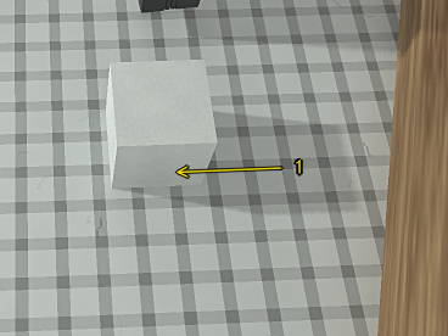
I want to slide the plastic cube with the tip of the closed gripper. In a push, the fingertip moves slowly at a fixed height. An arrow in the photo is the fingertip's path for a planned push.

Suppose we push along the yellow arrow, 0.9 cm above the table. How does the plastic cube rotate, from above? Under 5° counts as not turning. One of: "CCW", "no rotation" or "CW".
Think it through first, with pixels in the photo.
The push goes from (281, 168) to (177, 172).
In the photo, it goes mostly left.
The center of mass is at (156, 125). Projected to the push's height, it's at (154, 136).
The push's line passes below the center of mass.
Pushing left, below the center of mass, turns it clockwise.
Answer: CW
